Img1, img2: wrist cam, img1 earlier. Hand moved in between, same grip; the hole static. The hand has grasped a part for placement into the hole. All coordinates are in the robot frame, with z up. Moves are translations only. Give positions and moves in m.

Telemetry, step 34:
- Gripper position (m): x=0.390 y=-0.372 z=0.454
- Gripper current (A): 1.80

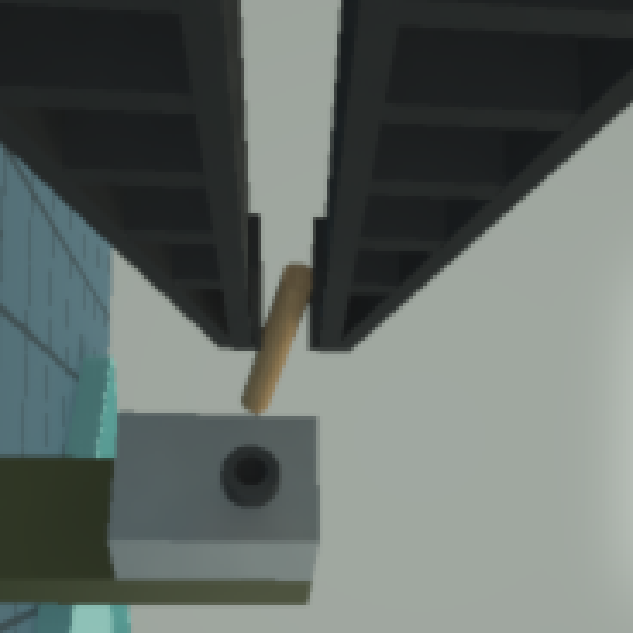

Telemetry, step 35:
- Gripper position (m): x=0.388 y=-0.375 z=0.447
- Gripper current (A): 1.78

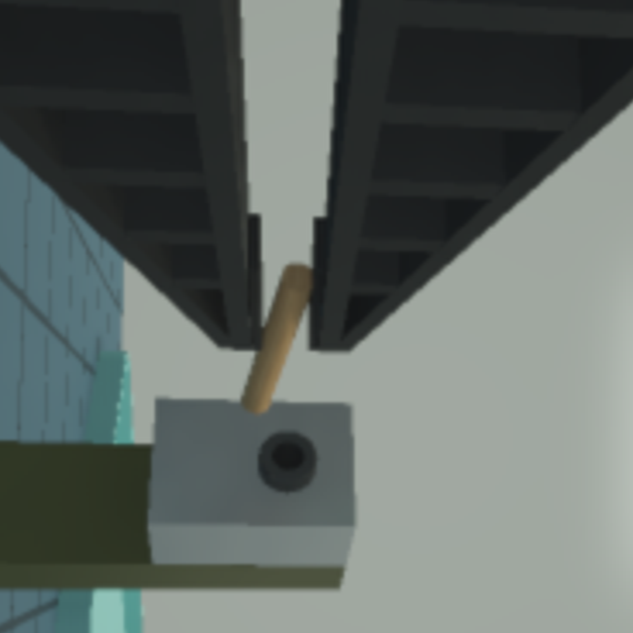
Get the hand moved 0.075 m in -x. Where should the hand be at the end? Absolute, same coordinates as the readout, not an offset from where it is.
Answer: x=0.313 y=-0.375 z=0.447

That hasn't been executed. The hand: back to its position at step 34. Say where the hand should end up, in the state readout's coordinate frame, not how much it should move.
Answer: x=0.390 y=-0.372 z=0.454
